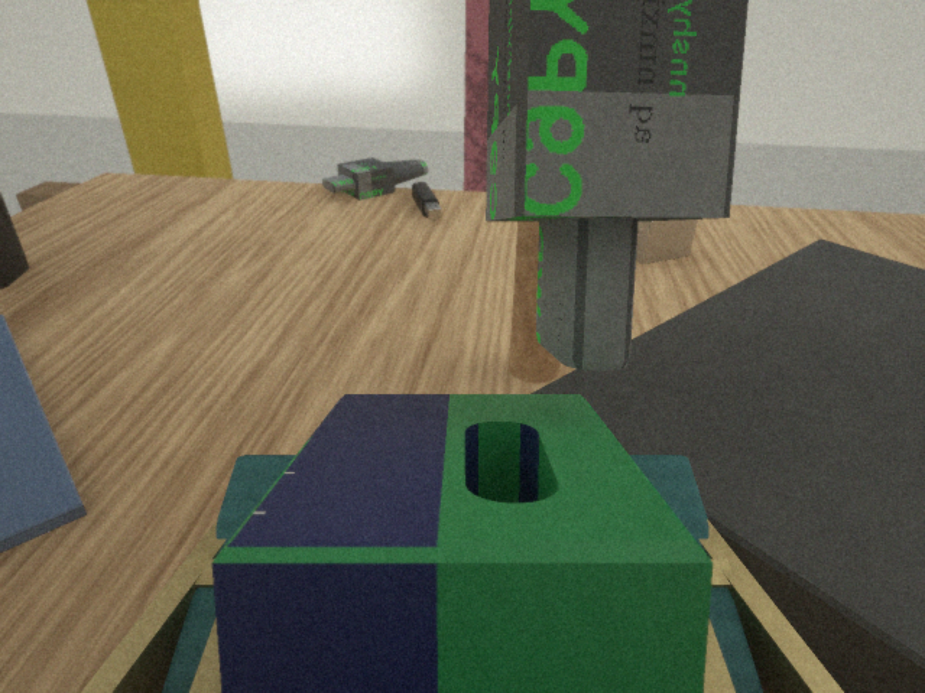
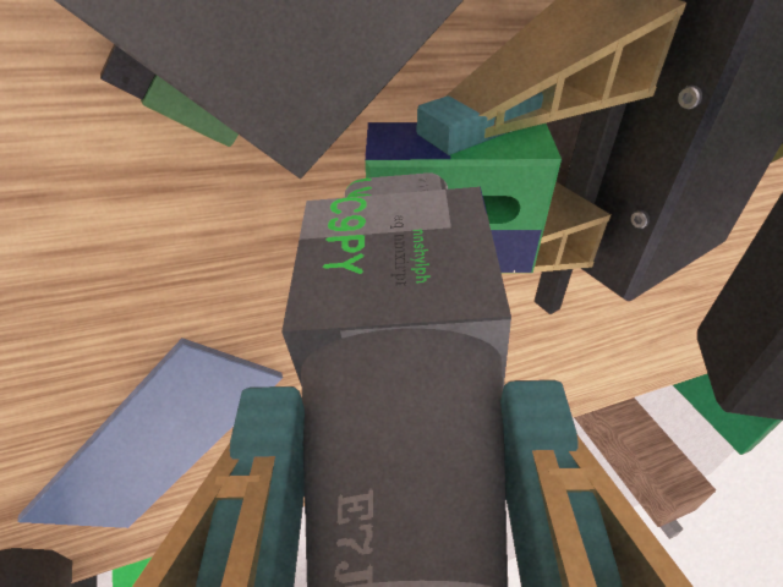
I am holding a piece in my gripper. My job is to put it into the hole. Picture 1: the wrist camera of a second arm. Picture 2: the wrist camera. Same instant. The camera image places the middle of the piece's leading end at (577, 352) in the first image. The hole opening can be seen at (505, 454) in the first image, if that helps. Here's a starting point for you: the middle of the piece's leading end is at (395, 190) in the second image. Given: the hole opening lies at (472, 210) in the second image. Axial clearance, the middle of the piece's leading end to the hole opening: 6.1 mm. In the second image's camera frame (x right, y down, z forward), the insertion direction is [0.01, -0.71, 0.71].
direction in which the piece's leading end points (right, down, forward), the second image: [-0.01, -0.70, 0.71]
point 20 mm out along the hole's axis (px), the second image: (484, 274)
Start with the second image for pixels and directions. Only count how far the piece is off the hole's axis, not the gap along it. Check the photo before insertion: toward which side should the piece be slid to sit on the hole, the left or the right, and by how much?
The right, 14.9 mm
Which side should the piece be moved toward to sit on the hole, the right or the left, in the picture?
right
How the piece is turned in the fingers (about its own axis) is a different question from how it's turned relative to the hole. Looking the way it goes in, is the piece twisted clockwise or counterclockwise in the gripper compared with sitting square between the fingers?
It's twisted counterclockwise in the gripper.
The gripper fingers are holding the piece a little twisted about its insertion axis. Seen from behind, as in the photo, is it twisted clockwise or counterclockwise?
Counterclockwise
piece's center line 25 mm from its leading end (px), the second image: (398, 279)
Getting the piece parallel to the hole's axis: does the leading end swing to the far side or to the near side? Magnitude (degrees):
0.3 degrees to the near side
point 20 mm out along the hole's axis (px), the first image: (508, 220)
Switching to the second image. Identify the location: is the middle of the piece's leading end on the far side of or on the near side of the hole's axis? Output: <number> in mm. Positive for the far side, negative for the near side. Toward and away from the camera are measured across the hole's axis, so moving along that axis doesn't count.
-11.1
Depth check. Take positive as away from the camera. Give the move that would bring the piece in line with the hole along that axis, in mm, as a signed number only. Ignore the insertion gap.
+11.1
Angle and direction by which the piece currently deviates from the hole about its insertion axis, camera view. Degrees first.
4.6° counterclockwise
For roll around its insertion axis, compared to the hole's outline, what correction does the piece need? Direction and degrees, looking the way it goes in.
Clockwise 4.6°
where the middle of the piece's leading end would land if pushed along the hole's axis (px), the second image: (395, 173)
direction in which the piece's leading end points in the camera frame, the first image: [-0.01, 0.98, 0.19]
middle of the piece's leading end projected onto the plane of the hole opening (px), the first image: (576, 405)
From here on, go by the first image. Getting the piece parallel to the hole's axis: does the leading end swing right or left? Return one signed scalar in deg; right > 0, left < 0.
0.6
